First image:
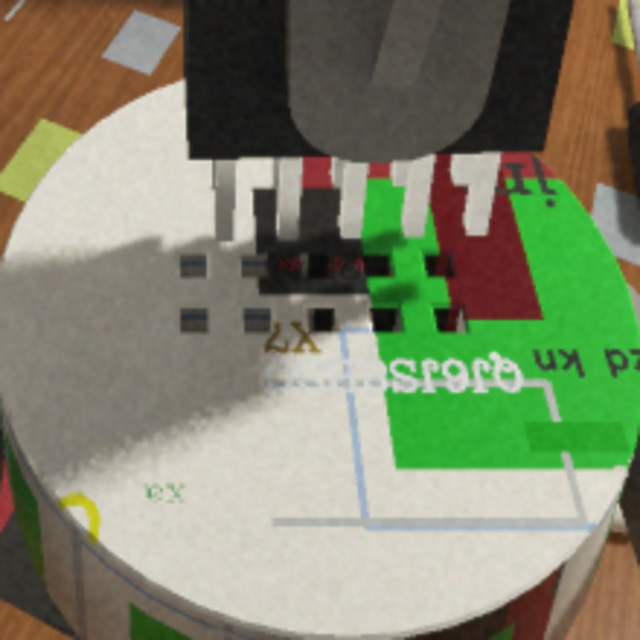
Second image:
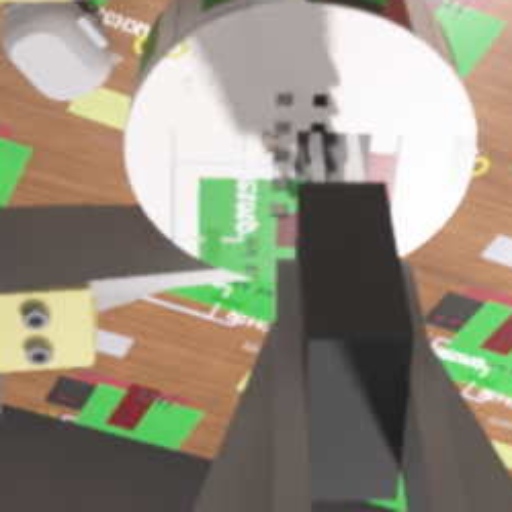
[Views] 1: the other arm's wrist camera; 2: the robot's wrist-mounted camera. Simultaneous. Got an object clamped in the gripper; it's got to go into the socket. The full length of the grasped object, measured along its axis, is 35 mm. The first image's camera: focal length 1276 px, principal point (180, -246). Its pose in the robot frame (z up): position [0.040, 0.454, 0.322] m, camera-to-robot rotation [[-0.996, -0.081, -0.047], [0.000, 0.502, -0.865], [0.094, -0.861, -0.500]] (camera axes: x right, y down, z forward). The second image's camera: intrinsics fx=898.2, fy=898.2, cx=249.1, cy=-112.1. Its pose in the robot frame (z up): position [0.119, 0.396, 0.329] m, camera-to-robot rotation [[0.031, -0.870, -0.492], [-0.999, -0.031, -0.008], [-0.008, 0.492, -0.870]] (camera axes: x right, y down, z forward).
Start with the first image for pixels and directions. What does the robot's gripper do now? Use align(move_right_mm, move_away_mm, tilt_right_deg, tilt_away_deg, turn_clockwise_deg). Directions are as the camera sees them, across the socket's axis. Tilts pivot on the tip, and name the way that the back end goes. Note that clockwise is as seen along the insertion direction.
align(-1.5, -4.8, 0, 0, 2)
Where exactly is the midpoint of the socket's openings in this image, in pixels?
(318, 289)
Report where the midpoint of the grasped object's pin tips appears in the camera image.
(345, 205)
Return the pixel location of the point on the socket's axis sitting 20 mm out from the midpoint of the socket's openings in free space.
(333, 112)
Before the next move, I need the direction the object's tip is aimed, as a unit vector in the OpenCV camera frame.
[0.00, 0.86, 0.51]
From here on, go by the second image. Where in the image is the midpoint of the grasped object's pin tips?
(330, 194)
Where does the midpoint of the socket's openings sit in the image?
(299, 157)
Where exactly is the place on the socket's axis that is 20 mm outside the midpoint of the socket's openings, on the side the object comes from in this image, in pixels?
(305, 265)
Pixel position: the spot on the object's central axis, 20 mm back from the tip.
(342, 311)
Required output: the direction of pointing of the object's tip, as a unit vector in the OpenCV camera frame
[0.01, -0.41, 0.91]
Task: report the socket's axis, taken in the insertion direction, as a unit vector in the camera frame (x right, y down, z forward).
[0.01, -0.41, 0.91]
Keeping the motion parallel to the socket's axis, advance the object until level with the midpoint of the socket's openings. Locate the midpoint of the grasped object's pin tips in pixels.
(328, 171)
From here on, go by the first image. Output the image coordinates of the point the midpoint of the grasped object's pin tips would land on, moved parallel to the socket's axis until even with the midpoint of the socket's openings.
(341, 243)
